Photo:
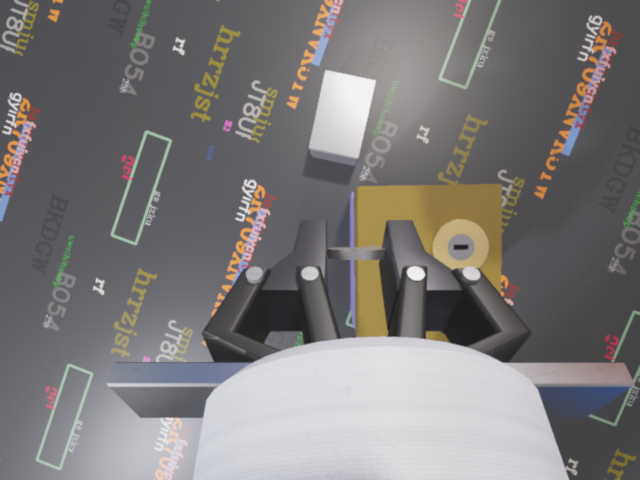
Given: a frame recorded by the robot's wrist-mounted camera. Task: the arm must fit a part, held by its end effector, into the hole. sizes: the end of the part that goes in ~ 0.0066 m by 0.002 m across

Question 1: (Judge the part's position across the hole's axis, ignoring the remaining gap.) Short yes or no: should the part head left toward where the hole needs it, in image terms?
No
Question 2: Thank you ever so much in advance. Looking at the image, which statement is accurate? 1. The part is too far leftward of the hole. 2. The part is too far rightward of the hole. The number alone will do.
1
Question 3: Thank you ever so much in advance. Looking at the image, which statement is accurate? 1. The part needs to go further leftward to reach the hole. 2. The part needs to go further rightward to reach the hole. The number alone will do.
2
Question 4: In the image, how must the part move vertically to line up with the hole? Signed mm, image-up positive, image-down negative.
-1.3 mm
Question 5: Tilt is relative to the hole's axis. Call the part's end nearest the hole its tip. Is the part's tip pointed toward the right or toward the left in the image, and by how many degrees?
Toward the right, 15°
